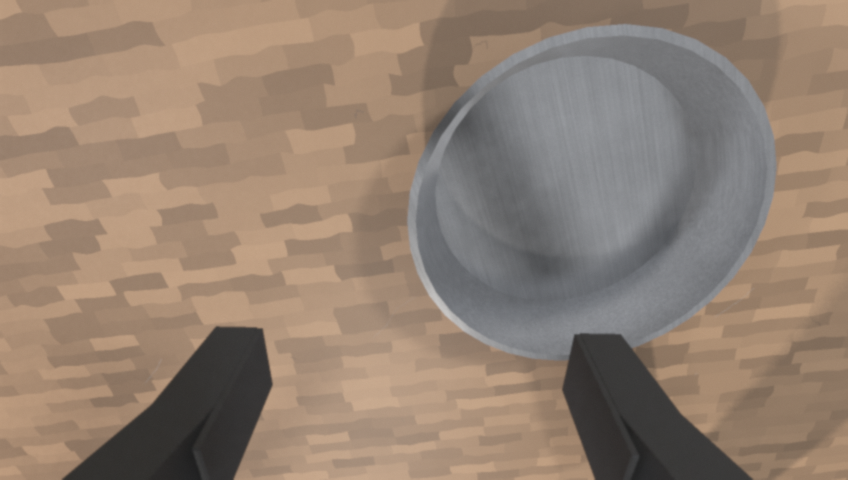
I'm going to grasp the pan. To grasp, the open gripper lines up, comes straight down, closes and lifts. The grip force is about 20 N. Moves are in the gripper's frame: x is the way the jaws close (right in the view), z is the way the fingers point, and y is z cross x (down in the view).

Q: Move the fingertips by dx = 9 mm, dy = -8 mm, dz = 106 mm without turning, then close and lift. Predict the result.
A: It swings in the fingers, since they grip too far from its center of mass.

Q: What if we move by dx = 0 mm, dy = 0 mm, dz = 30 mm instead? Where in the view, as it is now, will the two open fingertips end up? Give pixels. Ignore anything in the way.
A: [301, 285] and [537, 289]
